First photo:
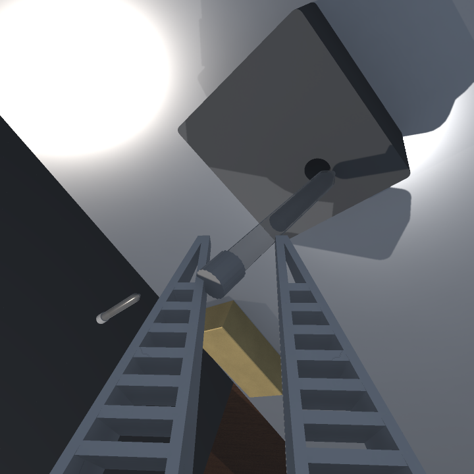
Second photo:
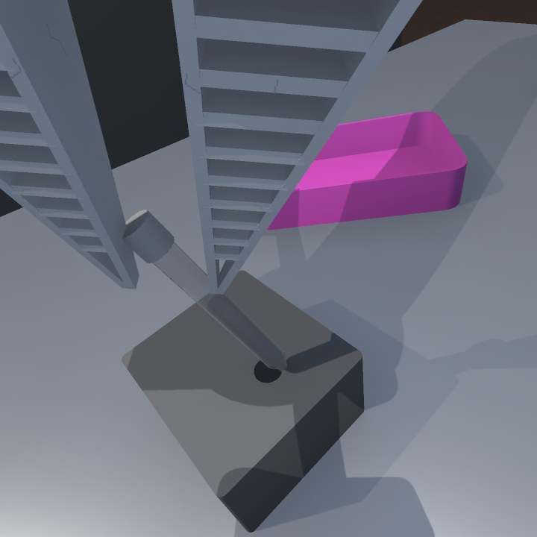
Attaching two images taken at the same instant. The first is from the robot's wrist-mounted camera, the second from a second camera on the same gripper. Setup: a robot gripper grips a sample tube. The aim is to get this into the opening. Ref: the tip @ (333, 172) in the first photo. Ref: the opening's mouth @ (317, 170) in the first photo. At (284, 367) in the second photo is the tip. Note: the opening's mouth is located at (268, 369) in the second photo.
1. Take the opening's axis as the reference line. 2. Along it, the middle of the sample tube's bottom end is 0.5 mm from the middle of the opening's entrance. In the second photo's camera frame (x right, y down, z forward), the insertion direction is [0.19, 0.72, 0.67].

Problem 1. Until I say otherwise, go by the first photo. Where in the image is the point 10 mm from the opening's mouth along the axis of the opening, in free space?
(314, 180)
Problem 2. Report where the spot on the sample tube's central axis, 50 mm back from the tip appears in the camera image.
(273, 226)
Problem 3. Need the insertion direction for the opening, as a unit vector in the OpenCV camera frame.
[0.30, -0.58, 0.76]
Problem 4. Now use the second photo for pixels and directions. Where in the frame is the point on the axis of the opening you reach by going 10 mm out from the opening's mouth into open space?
(263, 356)
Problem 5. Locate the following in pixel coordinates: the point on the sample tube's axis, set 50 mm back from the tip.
(211, 297)
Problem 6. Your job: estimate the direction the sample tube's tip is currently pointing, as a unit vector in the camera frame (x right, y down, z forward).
[0.52, 0.62, 0.59]
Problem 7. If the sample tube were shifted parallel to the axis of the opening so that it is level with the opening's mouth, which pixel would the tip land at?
(285, 368)
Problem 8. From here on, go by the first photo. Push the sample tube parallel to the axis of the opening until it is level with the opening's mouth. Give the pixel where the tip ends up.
(333, 172)
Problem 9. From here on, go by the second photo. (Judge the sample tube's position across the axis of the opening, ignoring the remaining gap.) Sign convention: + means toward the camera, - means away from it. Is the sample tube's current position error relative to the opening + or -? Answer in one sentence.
The error is +.
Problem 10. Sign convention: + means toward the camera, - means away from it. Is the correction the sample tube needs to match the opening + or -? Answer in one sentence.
The correction is -.
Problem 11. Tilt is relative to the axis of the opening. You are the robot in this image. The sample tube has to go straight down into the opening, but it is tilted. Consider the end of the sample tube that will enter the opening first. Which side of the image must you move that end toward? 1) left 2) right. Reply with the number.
1
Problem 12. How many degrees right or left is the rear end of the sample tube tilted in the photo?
20° left.
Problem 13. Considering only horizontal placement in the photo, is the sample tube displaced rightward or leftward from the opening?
It's displaced rightward.
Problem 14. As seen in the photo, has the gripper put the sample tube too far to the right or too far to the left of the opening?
It has put it too far to the right.
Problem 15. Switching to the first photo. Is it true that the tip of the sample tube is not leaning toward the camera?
No
